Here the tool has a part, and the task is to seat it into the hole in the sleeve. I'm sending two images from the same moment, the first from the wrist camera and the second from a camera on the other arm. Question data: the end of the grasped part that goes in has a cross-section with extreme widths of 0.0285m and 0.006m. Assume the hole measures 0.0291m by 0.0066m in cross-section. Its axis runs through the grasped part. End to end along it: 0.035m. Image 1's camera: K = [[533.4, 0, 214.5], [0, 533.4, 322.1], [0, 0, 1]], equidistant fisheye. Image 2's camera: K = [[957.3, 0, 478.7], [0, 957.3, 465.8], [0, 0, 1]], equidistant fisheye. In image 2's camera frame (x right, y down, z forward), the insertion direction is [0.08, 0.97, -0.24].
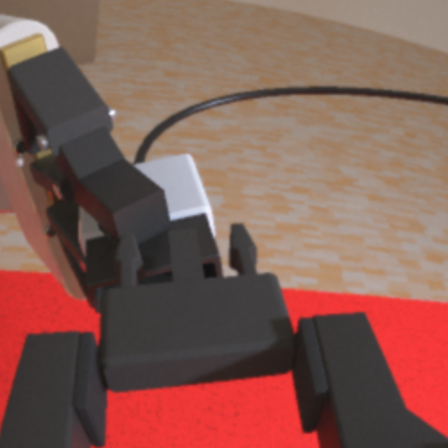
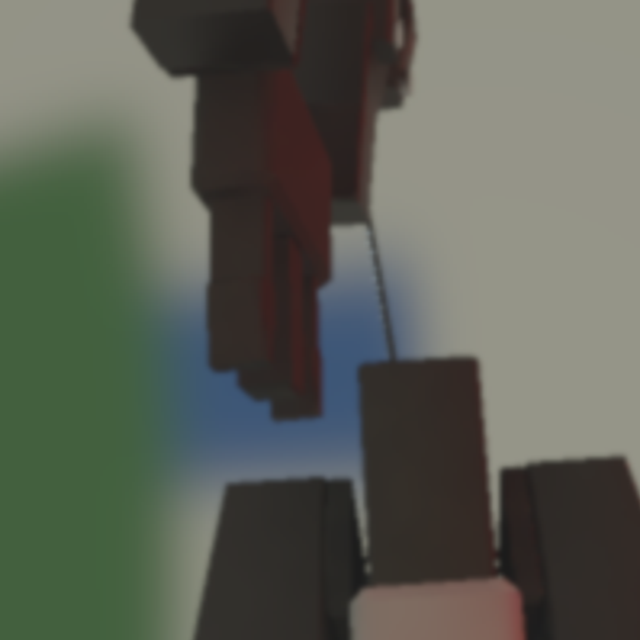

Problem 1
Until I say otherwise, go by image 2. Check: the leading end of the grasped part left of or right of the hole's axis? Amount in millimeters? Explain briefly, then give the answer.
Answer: Leading end at (271, 394), hole at (421, 416)
Gap along the axis ≈ 6.1 mm
Pushed straight in, it lands at (272, 450)
Its miss has a component of 150.4 px left
Scale that way ≈ 10.0 px/mm
Offset = 150.4 / 10.0 = 15.0 mm
Final answer: 15.0 mm left

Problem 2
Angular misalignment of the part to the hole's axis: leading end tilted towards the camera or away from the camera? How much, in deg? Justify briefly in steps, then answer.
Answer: Leading end at (271, 394)
30 mm back along its center line: (269, 145)
If it were straight, that would be at (271, 156)
The difference has a component of 10.9 px towards the camera
At about 4.67 px/mm, that's 10.9 / 4.67 = 2.3 mm
Its back end leans asin(2.3 / 30) = 4° that way, so its leading end points away from the camera
Final answer: 4° away

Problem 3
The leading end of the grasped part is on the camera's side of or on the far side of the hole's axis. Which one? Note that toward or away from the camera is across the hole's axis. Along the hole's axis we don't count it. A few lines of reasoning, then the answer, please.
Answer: Image 2: leading end at (271, 394), hole at (421, 416)
Image 1: leading end at (183, 239), hole at (156, 285)
Let g be the gap along the axis, d the offset away from image 2's camera, and s the offset to the right in image 2
s ≈ -15.0 mm
In image 2 it looks 3.4 mm out along the axis: 0.95 g - 0.3 d - 0.03 s = 3.4
In image 1 it looks 7.1 mm across the axis (right is positive): 0.99 d + 0.14 s = 7.1
Solving: g = 6.0 mm, d = 9.3 mm
Final answer: Far side
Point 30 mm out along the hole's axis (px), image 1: (174, 382)
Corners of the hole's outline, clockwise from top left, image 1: (93, 289), (214, 261), (218, 282), (101, 309)
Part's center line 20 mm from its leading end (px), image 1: (191, 305)
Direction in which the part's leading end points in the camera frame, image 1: [-0.12, -0.71, 0.70]
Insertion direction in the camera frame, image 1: [-0.20, -0.69, 0.70]
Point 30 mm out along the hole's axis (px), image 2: (405, 151)
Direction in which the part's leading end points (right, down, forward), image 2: [0.07, 0.98, -0.17]
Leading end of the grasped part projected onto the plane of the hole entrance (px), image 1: (178, 223)
